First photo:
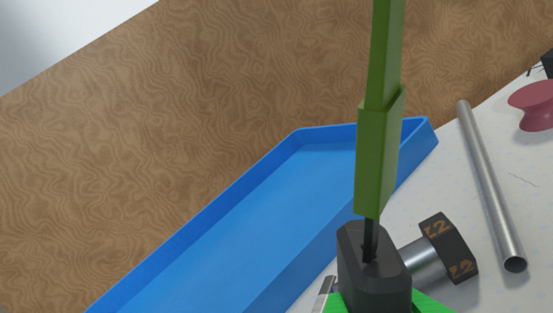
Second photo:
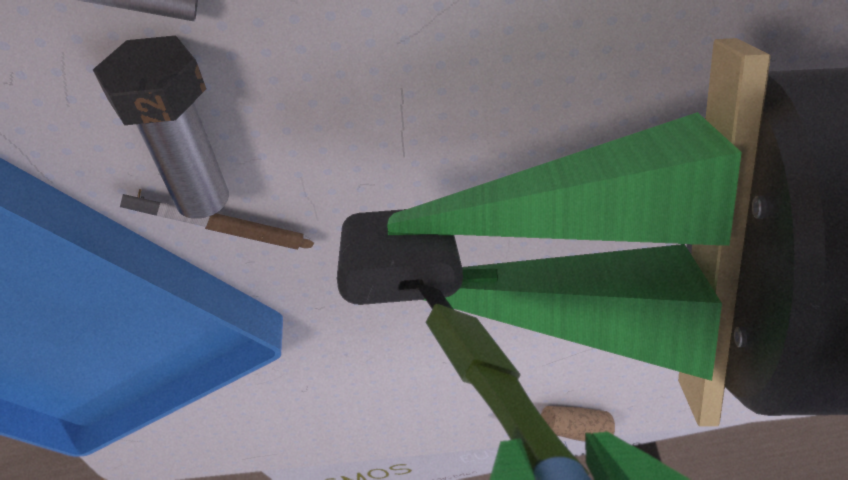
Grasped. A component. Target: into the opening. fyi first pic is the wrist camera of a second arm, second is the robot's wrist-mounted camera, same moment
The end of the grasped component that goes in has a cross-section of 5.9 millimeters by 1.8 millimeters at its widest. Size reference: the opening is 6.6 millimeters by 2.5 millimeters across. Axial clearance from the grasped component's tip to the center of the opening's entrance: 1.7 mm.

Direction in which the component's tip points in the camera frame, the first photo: [0.05, 0.83, 0.56]
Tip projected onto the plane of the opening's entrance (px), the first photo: [370, 262]
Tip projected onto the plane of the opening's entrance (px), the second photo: [429, 286]

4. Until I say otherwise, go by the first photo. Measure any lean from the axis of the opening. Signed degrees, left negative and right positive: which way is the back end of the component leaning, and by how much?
+3.4°

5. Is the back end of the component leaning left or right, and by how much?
Right, 3.4°
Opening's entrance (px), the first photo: [369, 251]
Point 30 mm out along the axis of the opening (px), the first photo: [368, 126]
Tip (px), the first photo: [370, 255]
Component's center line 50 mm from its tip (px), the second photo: [514, 410]
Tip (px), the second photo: [430, 289]
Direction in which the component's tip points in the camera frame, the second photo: [-0.30, -0.38, 0.88]
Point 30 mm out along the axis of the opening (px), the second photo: [418, 353]

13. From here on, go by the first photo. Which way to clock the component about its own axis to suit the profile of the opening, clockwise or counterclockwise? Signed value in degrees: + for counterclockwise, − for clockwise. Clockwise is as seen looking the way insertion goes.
+31.7

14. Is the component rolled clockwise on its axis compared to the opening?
Yes
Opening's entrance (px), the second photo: [411, 285]

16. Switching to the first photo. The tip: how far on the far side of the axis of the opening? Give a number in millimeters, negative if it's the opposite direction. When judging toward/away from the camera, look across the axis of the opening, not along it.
-4.4

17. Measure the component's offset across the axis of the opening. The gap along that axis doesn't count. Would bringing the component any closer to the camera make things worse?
Yes
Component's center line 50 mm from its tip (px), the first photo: [387, 33]

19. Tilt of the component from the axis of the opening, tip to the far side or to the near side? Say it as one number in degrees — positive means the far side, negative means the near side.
+13.6

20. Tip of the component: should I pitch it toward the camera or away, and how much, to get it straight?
Toward, 13.6°
